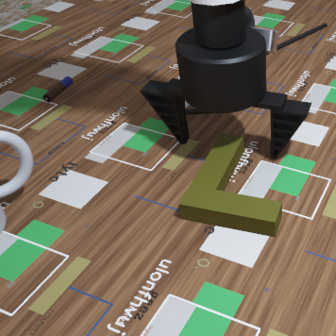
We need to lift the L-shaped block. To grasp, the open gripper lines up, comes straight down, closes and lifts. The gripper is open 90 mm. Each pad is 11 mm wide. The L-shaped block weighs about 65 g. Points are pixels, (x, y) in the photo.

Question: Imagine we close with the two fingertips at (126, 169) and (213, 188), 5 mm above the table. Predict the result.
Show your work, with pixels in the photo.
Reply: Way in: a finger hits the L-shaped block at (210, 181).
Answer: A finger hits the L-shaped block on the way in.
